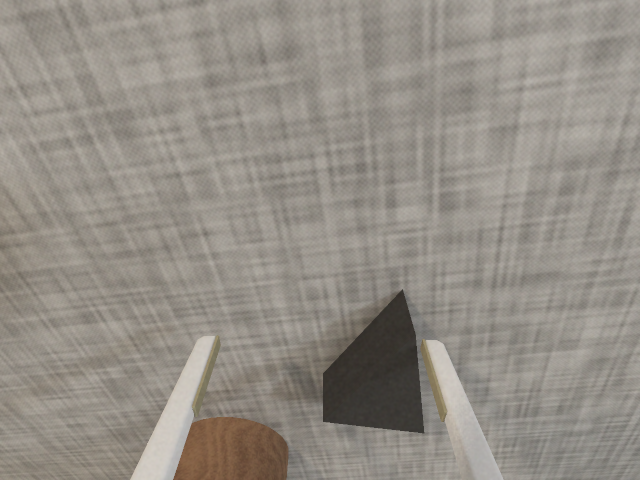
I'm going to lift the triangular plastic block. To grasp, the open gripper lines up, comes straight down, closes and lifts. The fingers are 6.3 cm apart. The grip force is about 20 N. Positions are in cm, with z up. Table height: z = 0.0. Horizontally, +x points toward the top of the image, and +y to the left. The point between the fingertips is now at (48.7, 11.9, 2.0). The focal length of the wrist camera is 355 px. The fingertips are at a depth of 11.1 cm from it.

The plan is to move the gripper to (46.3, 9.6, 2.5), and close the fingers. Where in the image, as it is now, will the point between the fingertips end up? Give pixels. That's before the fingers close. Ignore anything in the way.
(388, 405)

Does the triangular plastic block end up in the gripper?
No.

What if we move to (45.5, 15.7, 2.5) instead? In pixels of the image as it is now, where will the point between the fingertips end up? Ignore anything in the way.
(210, 416)

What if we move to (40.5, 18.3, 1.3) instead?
(177, 456)

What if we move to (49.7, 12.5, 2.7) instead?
(297, 336)
